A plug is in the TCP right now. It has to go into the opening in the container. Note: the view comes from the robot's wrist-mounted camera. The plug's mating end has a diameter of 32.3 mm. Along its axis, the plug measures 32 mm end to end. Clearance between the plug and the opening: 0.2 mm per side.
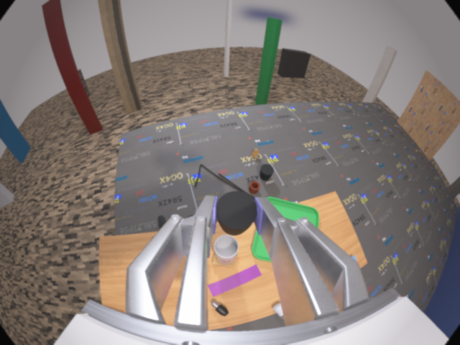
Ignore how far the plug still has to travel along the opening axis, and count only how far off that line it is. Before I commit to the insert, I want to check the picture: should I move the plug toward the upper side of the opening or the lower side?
Move it toward the lower side in the picture.
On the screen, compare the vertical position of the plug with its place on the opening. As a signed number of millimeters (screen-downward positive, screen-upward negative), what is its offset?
-6.2 mm
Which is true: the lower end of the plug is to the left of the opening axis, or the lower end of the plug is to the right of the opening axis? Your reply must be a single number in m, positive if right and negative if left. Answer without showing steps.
0.0052
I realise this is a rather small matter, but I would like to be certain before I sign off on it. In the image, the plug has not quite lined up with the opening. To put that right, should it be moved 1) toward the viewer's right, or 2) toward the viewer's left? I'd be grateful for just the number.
2
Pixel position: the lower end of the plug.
[234, 222]
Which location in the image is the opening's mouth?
[226, 246]
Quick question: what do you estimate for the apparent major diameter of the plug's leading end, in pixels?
28 px
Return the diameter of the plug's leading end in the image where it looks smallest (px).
26 px
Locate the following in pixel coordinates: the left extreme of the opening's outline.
[215, 246]
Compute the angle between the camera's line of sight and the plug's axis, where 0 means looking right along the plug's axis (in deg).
20°
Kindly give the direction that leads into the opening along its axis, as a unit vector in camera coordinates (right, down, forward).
[-0.05, 0.59, 0.81]
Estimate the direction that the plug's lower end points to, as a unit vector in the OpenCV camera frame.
[-0.05, 0.59, 0.81]
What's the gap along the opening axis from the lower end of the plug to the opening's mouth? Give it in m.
Can't tell exactly when looking along the axis: probably 0.0780 to 0.1040 m. A side view would help.
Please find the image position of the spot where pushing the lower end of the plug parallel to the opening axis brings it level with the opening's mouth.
[230, 242]
